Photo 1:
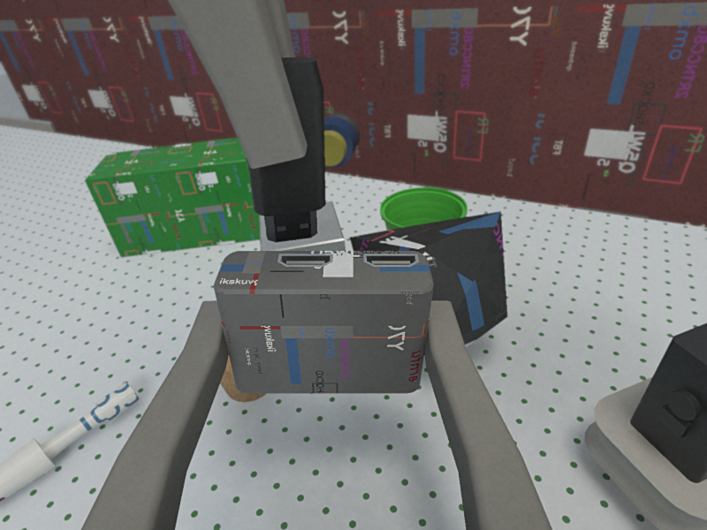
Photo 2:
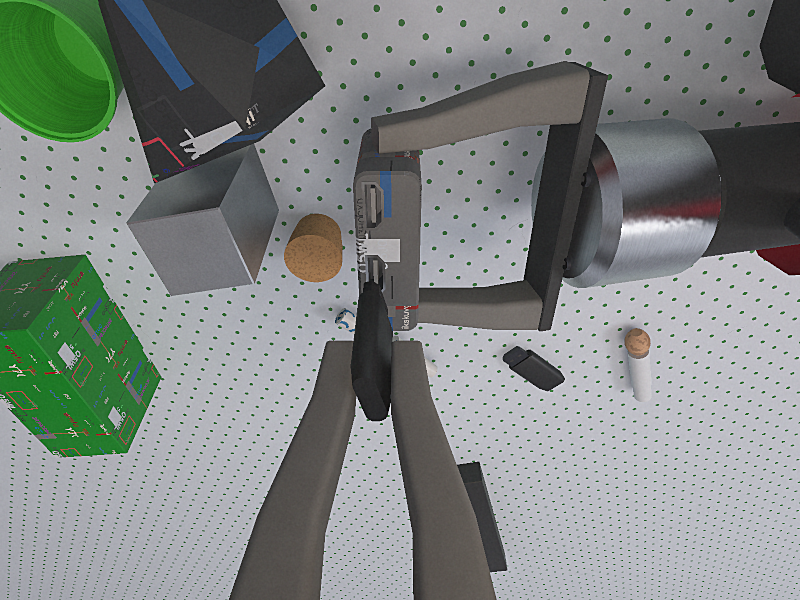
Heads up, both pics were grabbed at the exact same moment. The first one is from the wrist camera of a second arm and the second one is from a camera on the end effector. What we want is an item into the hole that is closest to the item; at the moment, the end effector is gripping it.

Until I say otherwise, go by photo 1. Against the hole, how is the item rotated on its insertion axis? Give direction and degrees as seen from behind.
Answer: Anticlockwise 15°
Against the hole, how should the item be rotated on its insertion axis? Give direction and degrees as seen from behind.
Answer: Clockwise 15°
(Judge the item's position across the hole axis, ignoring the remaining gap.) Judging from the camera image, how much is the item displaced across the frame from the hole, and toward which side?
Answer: 3.1 mm toward the left
